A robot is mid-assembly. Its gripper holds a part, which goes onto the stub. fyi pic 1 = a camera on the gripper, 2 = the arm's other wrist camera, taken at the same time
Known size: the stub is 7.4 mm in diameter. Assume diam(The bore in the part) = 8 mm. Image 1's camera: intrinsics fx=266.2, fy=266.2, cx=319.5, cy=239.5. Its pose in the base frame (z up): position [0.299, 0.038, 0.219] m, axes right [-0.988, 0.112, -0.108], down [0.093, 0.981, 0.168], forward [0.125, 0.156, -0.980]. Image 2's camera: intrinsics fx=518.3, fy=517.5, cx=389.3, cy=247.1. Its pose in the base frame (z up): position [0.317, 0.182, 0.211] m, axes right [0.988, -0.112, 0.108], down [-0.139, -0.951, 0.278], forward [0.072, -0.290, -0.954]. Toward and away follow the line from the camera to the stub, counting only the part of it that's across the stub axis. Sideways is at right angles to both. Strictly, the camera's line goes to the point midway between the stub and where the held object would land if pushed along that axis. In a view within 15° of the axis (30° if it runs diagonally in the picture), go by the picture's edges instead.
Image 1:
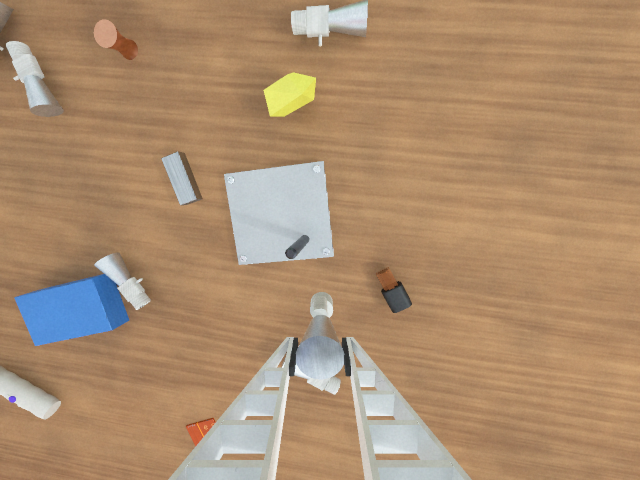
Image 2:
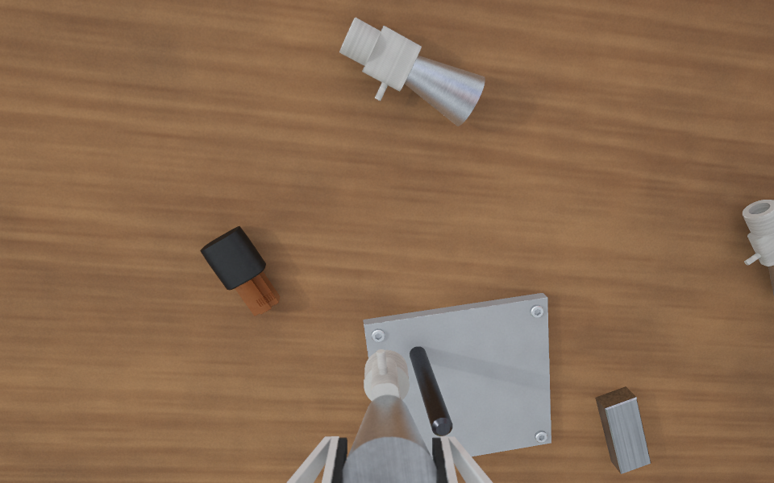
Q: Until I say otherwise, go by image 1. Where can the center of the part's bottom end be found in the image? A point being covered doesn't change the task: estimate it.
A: (321, 301)
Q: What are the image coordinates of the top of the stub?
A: (290, 253)
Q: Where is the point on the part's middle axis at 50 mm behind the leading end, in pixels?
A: (320, 355)
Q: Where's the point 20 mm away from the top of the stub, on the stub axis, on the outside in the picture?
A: (282, 261)
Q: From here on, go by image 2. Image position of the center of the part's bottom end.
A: (386, 369)
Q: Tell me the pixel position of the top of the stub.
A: (443, 429)
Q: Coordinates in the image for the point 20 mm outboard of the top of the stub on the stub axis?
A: (456, 469)
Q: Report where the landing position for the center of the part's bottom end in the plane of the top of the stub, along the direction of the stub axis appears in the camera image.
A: (384, 359)
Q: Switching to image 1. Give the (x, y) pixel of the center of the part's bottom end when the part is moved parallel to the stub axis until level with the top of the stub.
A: (322, 297)
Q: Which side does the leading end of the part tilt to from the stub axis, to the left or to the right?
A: Left
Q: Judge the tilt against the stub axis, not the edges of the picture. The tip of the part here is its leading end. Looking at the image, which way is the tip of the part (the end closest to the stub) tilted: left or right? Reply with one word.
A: left
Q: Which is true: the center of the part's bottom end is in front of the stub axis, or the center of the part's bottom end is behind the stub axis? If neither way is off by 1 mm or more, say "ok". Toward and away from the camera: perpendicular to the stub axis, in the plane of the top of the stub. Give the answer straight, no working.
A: Behind
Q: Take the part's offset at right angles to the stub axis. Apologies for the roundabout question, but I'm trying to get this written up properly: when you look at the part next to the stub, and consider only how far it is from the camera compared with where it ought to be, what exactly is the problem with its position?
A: It's too far from the camera
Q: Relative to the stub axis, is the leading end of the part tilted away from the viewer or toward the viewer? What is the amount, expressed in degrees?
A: Toward, 0.6°
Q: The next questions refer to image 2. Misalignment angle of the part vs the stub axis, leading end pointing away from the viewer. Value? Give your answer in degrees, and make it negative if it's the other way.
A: +4.3
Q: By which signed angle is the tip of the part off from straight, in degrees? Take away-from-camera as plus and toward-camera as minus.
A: +4.3°
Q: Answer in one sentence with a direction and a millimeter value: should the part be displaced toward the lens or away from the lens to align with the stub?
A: It should be displaced 31.8 mm away from the lens.
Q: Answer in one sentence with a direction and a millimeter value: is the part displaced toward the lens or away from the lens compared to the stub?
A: It is displaced 31.8 mm toward the lens.
